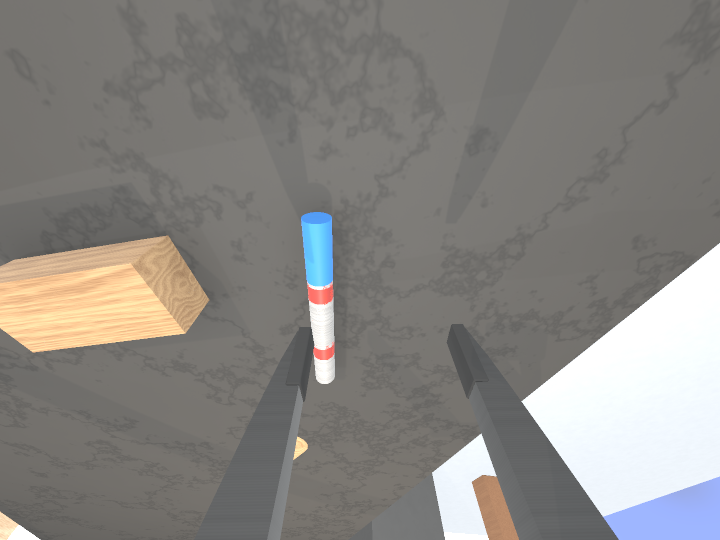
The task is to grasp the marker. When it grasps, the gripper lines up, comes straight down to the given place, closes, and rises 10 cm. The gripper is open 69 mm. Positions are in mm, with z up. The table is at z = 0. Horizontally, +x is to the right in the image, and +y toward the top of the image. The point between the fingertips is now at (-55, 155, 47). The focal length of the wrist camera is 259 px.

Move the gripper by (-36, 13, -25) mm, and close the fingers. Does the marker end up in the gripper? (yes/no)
no
